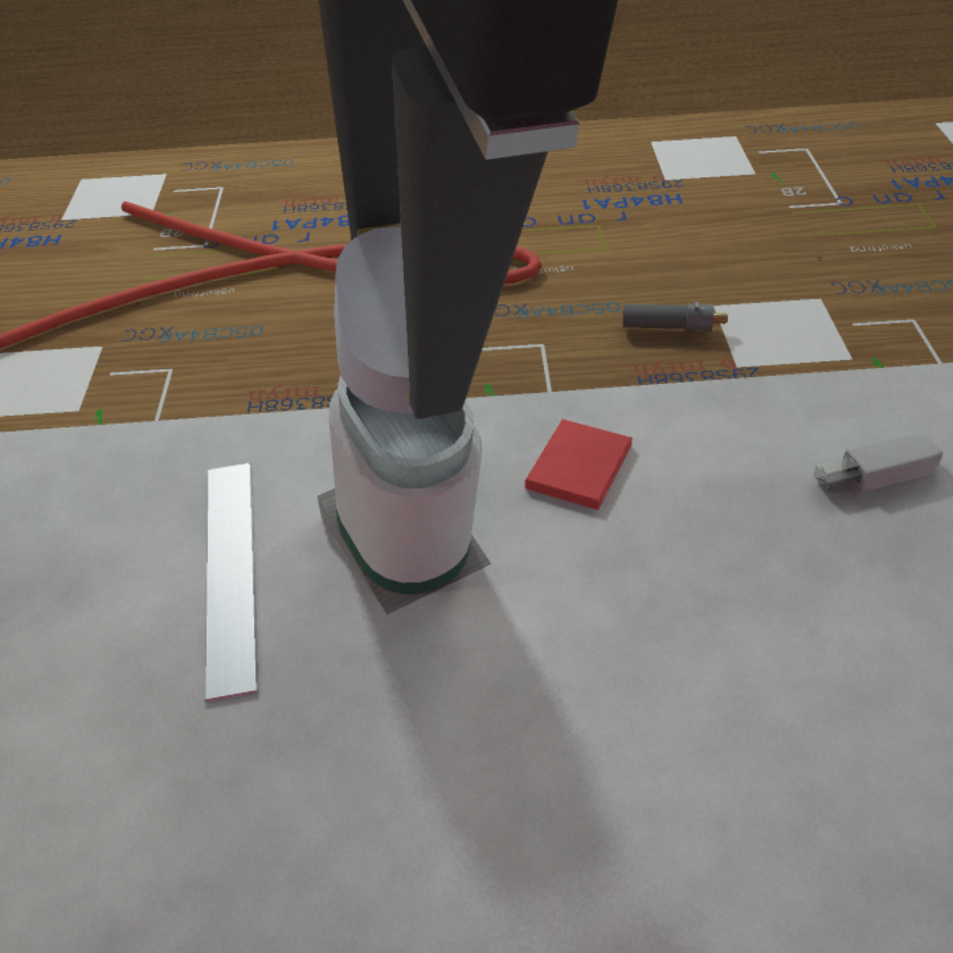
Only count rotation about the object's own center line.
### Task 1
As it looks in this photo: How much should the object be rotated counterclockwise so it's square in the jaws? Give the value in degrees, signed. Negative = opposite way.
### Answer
11

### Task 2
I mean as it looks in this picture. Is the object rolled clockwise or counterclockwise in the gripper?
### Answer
Clockwise

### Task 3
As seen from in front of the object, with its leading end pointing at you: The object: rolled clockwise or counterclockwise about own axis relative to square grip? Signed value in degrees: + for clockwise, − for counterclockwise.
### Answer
-11

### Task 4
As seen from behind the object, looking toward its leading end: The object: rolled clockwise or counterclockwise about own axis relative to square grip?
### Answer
Clockwise
